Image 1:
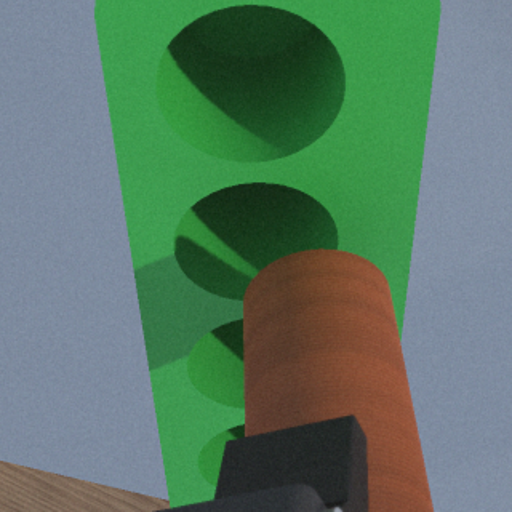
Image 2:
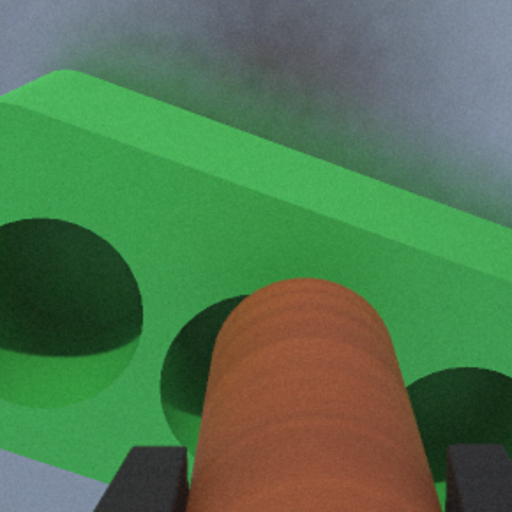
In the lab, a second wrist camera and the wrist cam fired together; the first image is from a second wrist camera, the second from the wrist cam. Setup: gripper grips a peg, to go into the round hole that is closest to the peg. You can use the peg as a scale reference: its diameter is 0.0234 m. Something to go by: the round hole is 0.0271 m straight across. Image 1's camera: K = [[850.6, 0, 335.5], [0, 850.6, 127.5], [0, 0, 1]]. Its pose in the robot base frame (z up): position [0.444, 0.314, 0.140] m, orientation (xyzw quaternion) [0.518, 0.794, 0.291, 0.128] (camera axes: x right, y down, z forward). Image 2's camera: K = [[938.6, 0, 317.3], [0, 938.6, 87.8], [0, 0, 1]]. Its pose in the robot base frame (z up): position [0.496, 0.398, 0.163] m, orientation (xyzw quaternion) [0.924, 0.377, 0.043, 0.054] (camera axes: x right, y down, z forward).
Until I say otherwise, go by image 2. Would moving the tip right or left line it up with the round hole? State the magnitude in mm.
Left, 6.1 mm
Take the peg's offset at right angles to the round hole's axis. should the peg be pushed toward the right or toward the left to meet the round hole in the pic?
toward the left
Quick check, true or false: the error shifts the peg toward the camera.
True
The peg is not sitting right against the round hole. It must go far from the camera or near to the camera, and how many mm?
Far from the camera, by 7.6 mm.
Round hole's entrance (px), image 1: (256, 245)
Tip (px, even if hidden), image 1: (316, 292)
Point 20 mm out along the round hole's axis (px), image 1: (259, 342)
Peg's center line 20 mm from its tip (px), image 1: (327, 398)
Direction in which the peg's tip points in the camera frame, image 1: [-0.10, -0.60, 0.80]
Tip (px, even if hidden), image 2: (303, 359)
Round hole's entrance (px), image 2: (257, 387)
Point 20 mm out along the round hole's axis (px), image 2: (253, 463)
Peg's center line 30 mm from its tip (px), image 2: (311, 487)
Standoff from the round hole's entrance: 8.2 mm
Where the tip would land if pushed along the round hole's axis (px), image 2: (302, 334)
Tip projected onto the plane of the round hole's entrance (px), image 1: (312, 256)
